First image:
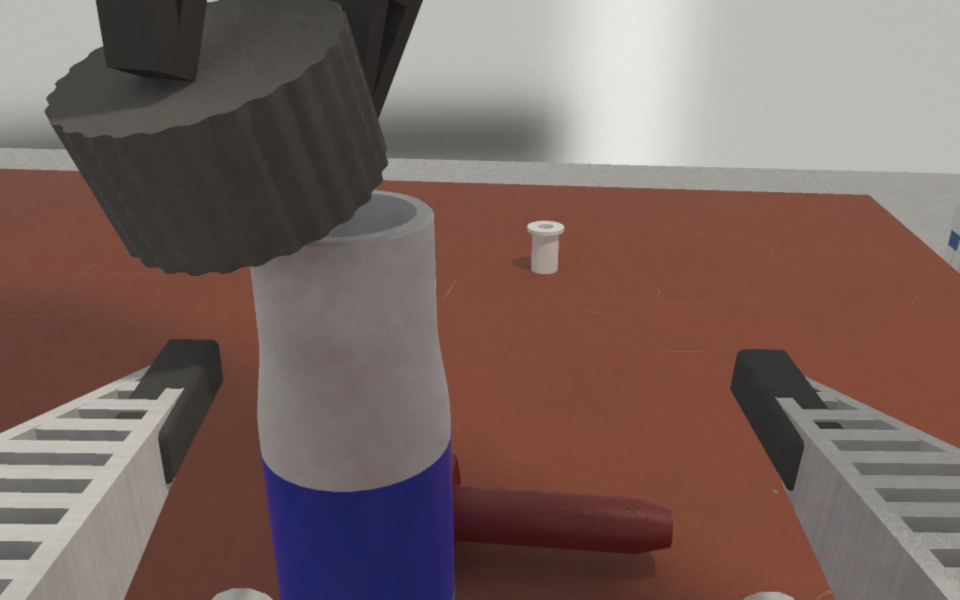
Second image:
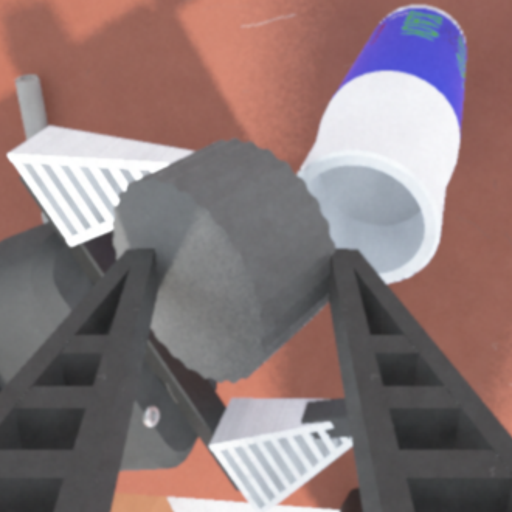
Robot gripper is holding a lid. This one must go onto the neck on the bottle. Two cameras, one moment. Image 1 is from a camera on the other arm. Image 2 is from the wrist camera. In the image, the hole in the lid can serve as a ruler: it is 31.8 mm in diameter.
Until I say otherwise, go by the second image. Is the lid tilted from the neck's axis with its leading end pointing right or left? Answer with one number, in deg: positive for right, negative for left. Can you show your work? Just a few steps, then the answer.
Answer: Leading end at [255, 230]
10 mm back along its center line: [218, 255]
If it were straight, that would be at [236, 261]
The difference has a component of 19.5 px left
At about 5.63 px/mm, that's 19.5 / 5.63 = 3.5 mm
Its tail end leans asin(3.5 / 10) = 20° that way, so its leading end points right
So: 20

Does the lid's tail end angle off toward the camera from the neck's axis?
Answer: no

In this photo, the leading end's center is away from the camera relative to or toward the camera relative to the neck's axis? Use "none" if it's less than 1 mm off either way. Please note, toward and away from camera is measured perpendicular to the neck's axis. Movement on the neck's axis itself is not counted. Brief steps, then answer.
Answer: The second image: leading end at [255, 230], neck at [359, 221]
The first image: leading end at [256, 186], neck at [340, 213]
Let g be the gap along the axis, d the offset away from the second image's camera, and s the offset to the right in the second image
s ≈ -17.1 mm
In the second image it looks 8.5 mm out along the axis: 0.56 g + 0.82 d + 0.11 s = 8.5
In the first image it looks 4.2 mm out along the axis: 0.96 g - 0.24 d + 0.15 s = 4.2
Solving: g = 8.7 mm, d = 6.7 mm
So: away
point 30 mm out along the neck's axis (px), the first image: [326, 14]
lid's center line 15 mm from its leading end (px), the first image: [212, 87]
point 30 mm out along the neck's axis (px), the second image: [323, 329]
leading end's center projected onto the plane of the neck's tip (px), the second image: [270, 207]
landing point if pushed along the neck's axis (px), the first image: [263, 246]

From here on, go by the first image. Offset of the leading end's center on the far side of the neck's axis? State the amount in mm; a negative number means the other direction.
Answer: -14.0

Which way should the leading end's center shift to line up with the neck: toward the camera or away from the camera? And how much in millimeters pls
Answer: away, 14.0 mm
